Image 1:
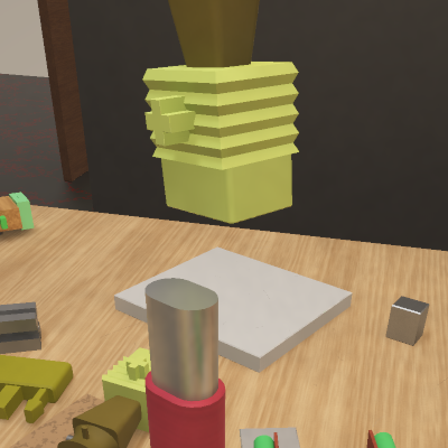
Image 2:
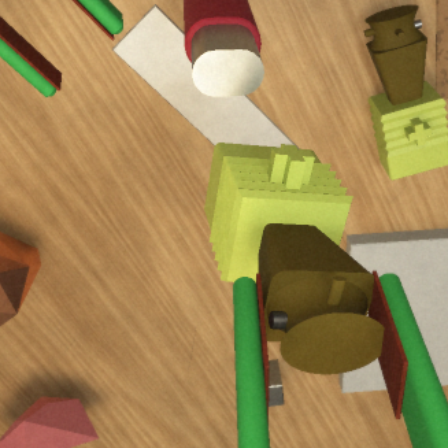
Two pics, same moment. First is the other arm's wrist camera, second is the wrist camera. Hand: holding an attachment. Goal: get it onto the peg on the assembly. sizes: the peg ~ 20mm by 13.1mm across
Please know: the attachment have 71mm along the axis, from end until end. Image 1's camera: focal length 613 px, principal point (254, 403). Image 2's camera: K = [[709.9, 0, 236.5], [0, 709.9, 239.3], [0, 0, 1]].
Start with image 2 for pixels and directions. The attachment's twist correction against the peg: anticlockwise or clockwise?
The twist correction is anticlockwise.

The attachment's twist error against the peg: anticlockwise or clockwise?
The twist error is clockwise.

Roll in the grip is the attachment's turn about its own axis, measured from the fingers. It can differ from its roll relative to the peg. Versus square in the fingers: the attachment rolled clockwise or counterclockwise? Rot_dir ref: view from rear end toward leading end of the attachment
Clockwise

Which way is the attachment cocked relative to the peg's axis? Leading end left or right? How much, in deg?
6° left

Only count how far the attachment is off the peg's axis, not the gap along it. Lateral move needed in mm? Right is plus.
-2 mm

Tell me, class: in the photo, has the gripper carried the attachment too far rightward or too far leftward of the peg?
It has carried it too far rightward.

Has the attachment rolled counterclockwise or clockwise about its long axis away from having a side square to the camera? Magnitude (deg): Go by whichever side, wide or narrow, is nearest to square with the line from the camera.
33° clockwise

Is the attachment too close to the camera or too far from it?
Too far

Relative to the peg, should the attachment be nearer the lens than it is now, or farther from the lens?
Nearer

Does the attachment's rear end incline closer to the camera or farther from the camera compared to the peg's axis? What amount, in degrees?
2° farther
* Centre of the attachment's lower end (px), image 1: (228, 205)
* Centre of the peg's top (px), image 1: (181, 293)
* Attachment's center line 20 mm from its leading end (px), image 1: (222, 125)
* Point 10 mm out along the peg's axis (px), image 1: (179, 255)
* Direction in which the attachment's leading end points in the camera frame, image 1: [0.05, 0.84, 0.53]
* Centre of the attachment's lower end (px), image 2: (259, 181)
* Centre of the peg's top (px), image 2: (228, 73)
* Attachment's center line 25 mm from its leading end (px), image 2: (279, 226)
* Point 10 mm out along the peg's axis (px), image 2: (230, 85)
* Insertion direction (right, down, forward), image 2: [-0.07, -0.52, 0.85]
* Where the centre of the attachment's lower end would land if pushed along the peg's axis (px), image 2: (254, 160)
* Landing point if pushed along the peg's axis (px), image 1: (227, 253)

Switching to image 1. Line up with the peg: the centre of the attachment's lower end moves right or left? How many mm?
12 mm left

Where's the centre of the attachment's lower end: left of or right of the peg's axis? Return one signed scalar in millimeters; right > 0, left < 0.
+12
